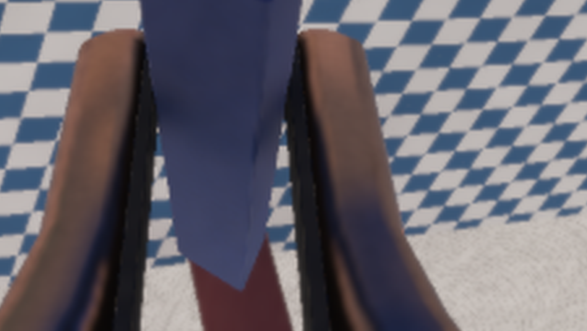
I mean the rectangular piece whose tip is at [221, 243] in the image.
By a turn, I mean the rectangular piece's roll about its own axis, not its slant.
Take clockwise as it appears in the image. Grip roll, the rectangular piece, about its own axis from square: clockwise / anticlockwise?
clockwise
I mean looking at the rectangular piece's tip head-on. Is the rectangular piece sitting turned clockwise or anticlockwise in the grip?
anticlockwise
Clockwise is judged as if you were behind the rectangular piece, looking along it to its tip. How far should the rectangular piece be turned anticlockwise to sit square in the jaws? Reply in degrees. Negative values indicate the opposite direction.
+27
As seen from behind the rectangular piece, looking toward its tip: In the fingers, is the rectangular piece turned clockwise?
yes
